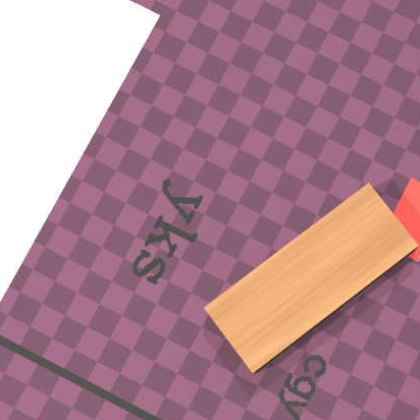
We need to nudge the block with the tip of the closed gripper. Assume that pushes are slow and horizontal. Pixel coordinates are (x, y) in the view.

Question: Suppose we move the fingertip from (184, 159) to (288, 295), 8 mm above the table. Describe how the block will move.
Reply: It slides, and turns counterclockwise by about 30° (seen from above).
